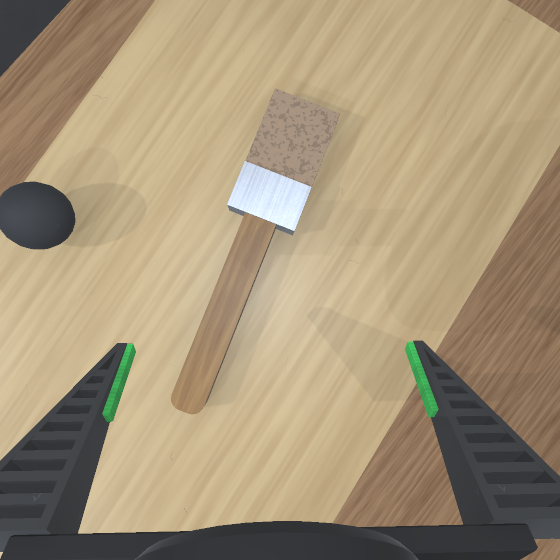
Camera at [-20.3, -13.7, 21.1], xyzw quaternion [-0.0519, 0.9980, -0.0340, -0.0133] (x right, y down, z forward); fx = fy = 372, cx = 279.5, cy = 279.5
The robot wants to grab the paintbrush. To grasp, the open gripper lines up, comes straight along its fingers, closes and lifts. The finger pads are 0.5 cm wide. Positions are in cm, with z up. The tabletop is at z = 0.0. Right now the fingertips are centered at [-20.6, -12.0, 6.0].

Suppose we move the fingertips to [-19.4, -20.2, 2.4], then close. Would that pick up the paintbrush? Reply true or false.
false

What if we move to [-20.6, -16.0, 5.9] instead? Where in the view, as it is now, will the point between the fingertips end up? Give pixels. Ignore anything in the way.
[281, 249]

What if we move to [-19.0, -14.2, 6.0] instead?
[239, 288]

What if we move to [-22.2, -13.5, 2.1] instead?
[305, 312]

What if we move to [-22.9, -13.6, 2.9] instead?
[321, 311]

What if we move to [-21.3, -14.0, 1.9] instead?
[288, 299]

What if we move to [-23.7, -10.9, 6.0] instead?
[346, 382]

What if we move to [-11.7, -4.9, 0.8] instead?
[86, 454]

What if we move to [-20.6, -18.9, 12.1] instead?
[302, 99]
